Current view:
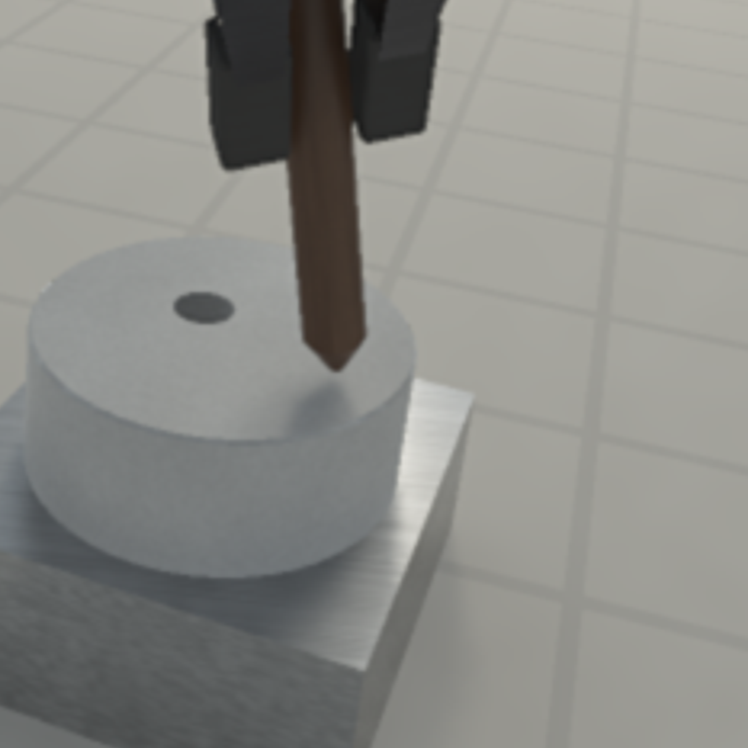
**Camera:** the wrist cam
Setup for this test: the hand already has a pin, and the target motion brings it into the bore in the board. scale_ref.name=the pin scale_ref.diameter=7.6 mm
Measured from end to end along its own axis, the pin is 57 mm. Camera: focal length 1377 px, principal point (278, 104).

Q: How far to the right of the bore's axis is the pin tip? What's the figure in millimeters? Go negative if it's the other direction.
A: 17
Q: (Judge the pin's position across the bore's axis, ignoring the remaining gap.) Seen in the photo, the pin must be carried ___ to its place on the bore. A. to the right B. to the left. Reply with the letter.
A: B
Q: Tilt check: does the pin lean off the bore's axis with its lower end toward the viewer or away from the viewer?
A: Away
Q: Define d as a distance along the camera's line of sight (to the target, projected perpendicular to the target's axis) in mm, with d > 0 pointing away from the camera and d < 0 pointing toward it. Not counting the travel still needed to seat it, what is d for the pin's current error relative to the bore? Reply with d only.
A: -13
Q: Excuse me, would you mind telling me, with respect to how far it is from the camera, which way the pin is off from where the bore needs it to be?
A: Too near the camera
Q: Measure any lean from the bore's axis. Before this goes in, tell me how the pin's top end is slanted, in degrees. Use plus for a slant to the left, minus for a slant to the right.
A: +10°
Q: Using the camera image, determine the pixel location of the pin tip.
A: (336, 367)
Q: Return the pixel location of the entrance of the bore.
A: (204, 307)
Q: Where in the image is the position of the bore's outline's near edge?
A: (200, 323)
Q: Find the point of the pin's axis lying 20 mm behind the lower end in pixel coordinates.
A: (325, 218)
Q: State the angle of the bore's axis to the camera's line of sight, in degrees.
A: 60
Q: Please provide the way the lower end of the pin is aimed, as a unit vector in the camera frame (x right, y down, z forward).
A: [0.08, 0.91, 0.42]
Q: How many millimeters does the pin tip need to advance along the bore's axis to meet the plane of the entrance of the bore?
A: 1 mm
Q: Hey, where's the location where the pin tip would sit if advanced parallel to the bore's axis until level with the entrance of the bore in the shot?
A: (335, 377)
